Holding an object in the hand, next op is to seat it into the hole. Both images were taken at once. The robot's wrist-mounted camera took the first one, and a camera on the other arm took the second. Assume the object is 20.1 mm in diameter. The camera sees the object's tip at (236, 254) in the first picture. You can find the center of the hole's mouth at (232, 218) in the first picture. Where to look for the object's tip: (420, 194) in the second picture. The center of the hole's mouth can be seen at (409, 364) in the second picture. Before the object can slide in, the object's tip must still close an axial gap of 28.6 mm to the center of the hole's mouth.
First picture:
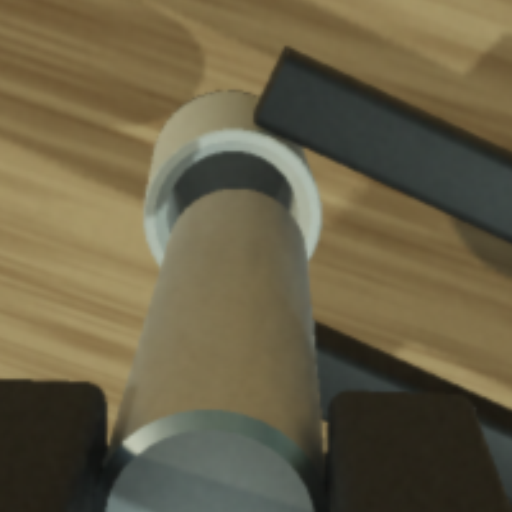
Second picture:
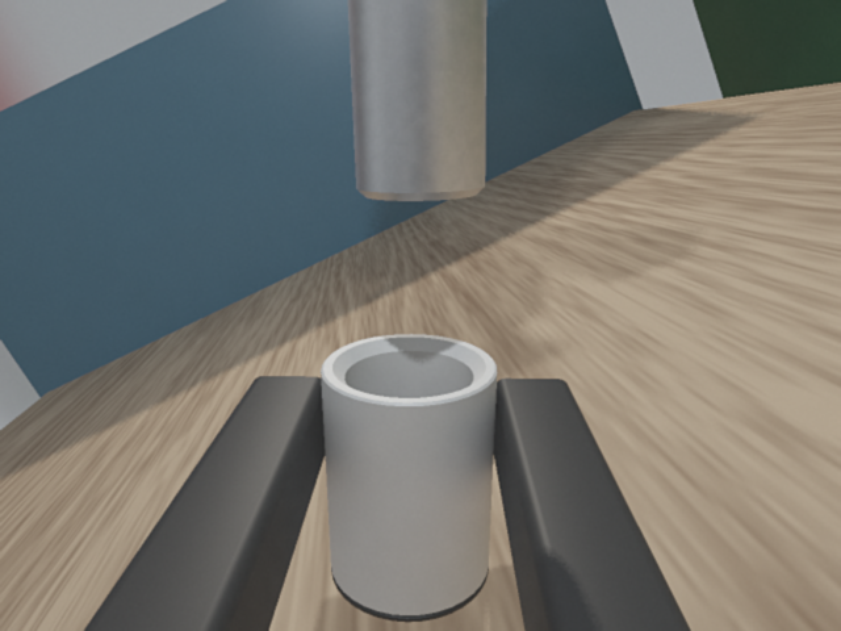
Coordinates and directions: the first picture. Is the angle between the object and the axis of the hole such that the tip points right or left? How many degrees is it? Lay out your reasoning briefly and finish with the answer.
Tip at (236, 254)
50 mm back along its center line: (223, 386)
If it were straight, that would be at (248, 386)
The difference has a component of 24.4 px left
At about 9.36 px/mm, that's 24.4 / 9.36 = 2.6 mm
Its tail end leans asin(2.6 / 50) = 3° that way, so its tip points right
So: 3° right

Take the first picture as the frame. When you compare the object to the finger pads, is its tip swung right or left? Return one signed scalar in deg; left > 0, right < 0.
0

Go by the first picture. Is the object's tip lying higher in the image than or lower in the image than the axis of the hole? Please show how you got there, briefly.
Tip at (236, 254), hole at (232, 218)
Gap along the axis ≈ 28.6 mm
Pushed straight in, it lands at (232, 205)
Its miss has a component of 12.2 px up in the image
Scale that way ≈ 5.83 px/mm
Offset = 12.2 / 5.83 = 2.1 mm
So: higher
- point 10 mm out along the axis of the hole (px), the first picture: (233, 234)
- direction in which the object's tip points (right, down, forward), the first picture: [0.05, -0.28, 0.96]
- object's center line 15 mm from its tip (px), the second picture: (418, 93)
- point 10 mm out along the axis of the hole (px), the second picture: (409, 308)
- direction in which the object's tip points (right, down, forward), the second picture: [0.02, 0.96, 0.28]
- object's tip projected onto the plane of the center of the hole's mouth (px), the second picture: (420, 362)
